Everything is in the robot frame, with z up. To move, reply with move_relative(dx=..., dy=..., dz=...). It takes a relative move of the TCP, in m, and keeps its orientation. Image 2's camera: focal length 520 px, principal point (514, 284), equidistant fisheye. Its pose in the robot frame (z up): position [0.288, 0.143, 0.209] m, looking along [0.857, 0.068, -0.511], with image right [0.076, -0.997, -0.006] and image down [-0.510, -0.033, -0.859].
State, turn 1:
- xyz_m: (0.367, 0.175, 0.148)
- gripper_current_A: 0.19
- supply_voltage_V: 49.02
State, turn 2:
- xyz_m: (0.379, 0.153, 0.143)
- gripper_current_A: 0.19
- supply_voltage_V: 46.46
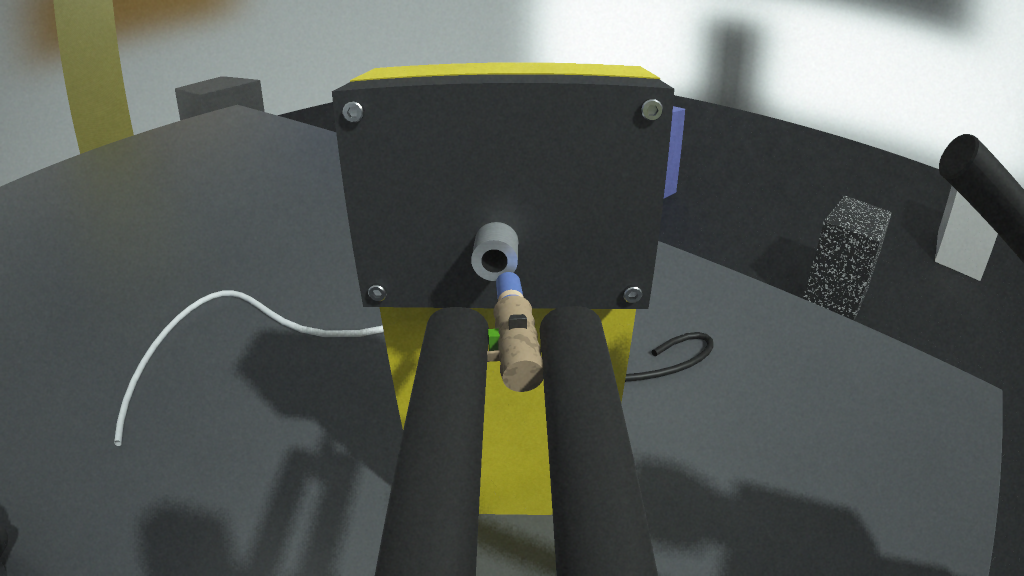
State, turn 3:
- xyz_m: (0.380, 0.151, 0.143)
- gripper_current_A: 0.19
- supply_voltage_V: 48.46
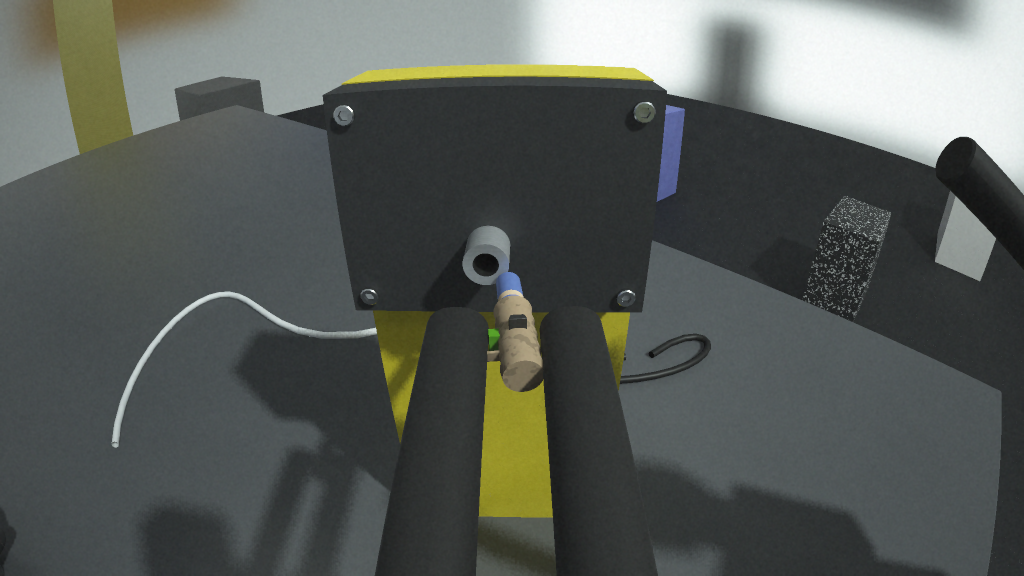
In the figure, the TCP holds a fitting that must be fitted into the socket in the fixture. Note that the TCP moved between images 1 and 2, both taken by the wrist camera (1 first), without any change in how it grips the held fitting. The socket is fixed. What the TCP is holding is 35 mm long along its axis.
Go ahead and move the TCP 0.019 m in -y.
move_relative(dx=0.000, dy=-0.019, dz=0.000)
